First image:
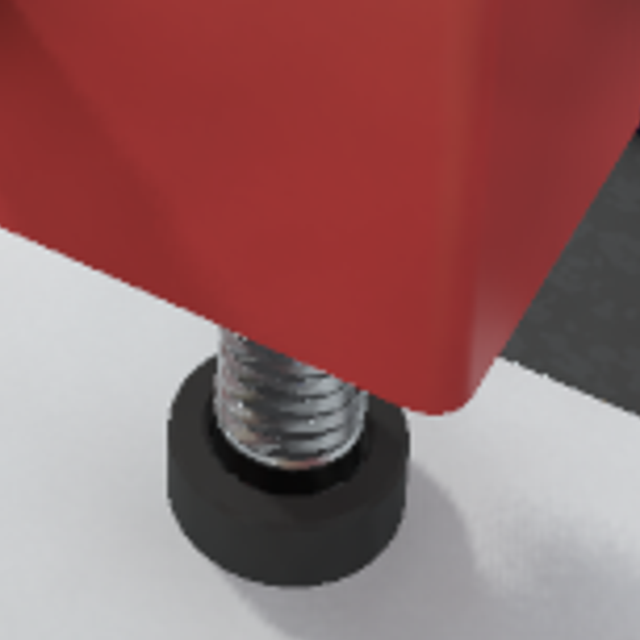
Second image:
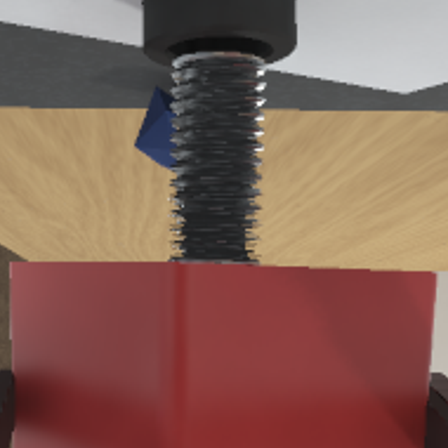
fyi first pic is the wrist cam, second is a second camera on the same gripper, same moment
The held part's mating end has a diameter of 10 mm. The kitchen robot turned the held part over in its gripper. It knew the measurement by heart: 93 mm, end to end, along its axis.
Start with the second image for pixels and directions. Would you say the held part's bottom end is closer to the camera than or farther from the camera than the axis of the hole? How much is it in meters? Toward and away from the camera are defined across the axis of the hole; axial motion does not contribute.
0.0001 m closer

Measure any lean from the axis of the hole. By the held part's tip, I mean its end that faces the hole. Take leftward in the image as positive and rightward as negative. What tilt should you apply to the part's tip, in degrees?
2°

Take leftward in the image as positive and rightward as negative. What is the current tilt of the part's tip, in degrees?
-2°

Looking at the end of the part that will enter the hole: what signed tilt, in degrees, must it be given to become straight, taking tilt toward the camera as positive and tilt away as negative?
-3°

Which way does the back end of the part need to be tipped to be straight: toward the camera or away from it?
The back end needs to be tipped toward the camera.
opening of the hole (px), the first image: (288, 424)
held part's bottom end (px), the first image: (289, 416)
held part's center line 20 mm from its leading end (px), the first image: (306, 167)
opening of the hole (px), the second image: (218, 52)
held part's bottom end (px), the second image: (219, 60)
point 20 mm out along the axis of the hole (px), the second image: (220, 242)
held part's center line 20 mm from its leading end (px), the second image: (214, 251)
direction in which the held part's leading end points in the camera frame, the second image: [0.03, -1.00, 0.02]
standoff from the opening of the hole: 0.0009 m
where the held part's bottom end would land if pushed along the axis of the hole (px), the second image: (218, 51)
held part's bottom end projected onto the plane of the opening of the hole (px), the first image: (288, 426)
